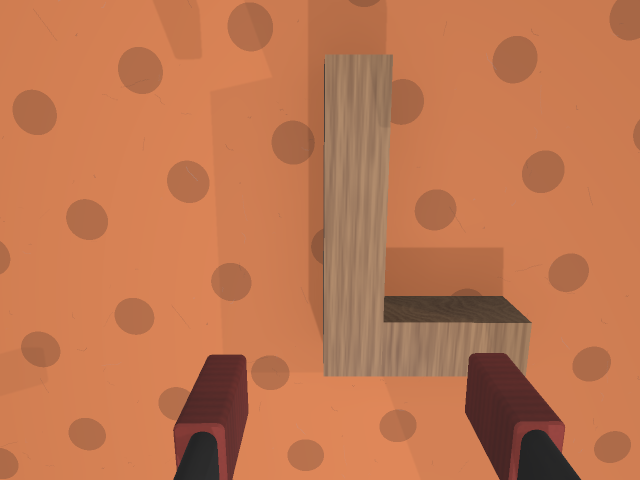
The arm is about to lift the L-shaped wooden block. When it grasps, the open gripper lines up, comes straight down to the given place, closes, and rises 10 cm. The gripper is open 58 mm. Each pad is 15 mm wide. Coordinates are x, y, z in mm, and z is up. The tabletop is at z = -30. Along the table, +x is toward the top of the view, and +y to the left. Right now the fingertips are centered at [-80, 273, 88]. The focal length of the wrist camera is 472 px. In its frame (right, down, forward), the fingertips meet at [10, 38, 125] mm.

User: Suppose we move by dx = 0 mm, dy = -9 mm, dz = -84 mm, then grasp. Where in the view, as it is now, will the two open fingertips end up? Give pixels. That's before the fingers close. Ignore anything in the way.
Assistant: [295, 283] and [427, 283]

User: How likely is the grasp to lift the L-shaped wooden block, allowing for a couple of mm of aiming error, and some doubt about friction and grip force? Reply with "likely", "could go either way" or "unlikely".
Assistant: could go either way

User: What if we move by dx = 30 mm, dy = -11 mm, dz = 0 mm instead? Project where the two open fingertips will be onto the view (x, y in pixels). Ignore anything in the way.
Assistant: [286, 279] and [517, 277]

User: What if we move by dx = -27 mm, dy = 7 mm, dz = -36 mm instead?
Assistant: [244, 400] and [408, 399]
